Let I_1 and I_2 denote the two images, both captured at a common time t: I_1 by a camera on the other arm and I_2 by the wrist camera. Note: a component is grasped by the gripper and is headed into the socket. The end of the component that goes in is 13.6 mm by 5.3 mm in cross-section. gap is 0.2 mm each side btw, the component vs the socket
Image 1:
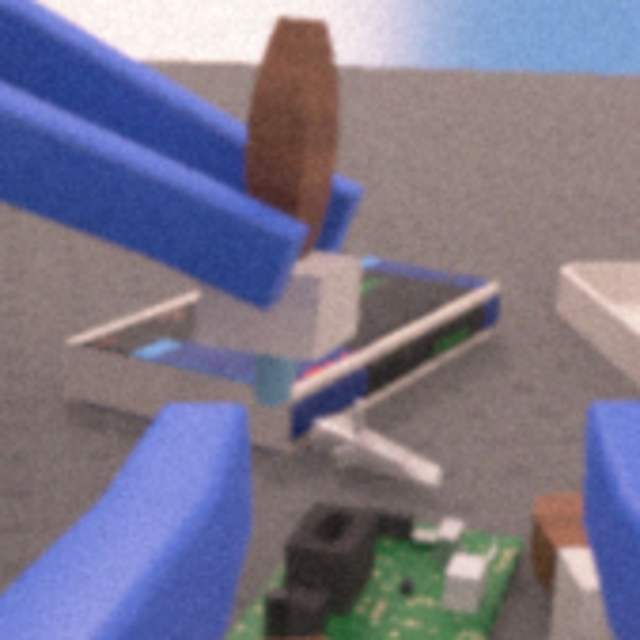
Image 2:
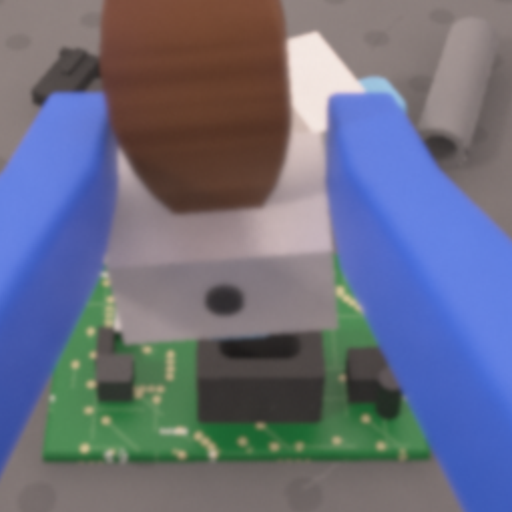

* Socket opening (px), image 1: (332, 526)
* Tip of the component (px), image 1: (274, 400)
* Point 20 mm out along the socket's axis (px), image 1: (337, 427)
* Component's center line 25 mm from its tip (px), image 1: (284, 268)
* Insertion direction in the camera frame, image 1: [-0.06, 0.95, 0.31]
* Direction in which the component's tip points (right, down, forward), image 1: [-0.10, 0.97, 0.21]
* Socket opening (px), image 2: (259, 345)
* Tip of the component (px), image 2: (238, 326)
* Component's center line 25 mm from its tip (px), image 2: (219, 205)
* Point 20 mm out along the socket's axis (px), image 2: (262, 264)
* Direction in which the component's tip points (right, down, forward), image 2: [0.10, 0.78, 0.62]
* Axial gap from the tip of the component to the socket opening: 22 mm
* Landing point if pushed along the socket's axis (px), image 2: (237, 415)
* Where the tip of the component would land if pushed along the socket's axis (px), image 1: (270, 508)
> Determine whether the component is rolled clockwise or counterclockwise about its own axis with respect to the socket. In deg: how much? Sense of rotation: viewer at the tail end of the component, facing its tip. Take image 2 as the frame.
0°
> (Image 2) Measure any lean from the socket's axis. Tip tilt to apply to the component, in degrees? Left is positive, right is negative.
+6°
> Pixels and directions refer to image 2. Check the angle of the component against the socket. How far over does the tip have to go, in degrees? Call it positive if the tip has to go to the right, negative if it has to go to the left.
-6°
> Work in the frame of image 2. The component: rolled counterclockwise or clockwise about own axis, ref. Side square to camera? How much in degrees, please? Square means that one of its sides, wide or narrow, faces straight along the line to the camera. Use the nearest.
6° clockwise
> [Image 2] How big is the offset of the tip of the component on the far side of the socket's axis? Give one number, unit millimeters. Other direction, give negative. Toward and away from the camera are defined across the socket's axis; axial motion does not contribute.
-14
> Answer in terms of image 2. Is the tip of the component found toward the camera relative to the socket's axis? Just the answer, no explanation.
Yes
